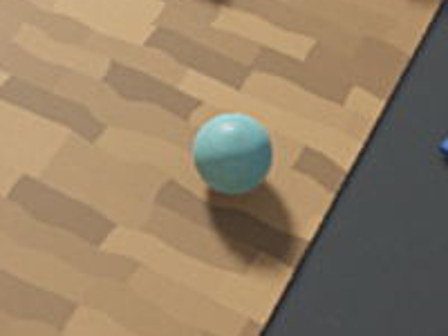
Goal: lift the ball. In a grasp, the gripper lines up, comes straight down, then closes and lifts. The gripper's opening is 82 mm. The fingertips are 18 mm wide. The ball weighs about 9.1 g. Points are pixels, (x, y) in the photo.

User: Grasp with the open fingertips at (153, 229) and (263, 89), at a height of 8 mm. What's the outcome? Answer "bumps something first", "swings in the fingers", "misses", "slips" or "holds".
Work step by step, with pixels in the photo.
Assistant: Way in: clear.
The fingers overlap it by 23 mm from their tips.
Width at the pads: 30 mm
Once gripped, the pads press on it head-on.
Weight: about 9.1 g
Center of mass: (232, 153), 8 mm horizontally from the middle of where it's gripped
The pads can hold that.
Answer: holds
